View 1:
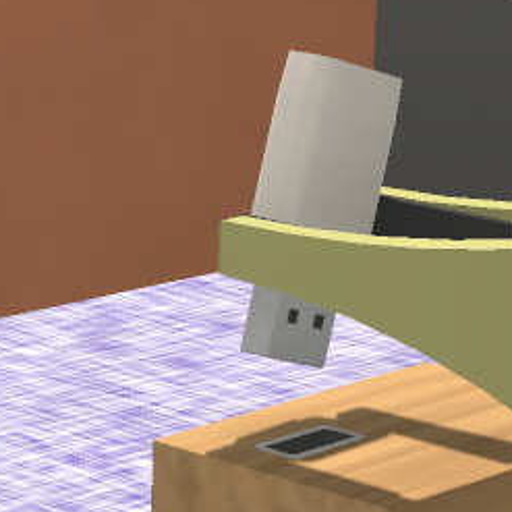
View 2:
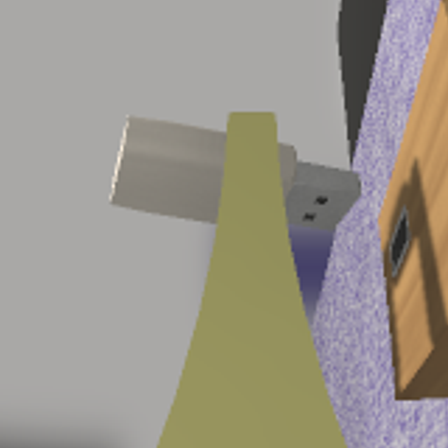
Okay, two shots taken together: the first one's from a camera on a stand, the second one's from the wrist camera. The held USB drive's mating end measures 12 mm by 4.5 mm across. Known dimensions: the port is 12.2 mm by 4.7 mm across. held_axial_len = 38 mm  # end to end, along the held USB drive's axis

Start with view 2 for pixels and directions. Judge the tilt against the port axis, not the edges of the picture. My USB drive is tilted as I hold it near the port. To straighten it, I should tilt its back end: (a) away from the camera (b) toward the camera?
a

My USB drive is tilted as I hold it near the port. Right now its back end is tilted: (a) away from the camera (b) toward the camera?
b

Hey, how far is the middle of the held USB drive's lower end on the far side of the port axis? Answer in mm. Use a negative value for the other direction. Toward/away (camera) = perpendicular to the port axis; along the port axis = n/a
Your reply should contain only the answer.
1.5

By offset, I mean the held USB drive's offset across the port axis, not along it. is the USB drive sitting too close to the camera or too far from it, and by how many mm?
too far from the camera, 1.5 mm

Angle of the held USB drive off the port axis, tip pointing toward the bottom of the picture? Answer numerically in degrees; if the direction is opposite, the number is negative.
9.0

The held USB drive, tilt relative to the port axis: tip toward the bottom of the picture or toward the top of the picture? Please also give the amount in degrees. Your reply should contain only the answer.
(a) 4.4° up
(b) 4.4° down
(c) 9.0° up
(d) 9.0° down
d
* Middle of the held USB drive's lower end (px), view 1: (281, 359)
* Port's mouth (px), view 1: (309, 441)
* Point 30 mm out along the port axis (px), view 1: (317, 205)
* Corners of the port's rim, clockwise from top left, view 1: (262, 446), (325, 428), (356, 436), (293, 455)
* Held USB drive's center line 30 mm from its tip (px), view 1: (332, 127)
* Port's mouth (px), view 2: (399, 242)
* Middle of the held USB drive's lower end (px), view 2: (346, 202)
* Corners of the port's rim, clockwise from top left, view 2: (404, 211), (408, 236), (394, 272), (391, 248)
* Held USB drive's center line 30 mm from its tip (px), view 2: (168, 171)
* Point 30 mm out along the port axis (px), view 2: (218, 243)
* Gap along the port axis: 8.8 mm
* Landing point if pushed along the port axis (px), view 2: (397, 203)
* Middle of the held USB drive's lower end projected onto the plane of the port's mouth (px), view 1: (279, 427)

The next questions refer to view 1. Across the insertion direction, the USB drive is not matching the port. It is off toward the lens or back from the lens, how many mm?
Back from the lens, 5.7 mm.

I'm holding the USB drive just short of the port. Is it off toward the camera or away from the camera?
It's off away from the camera.
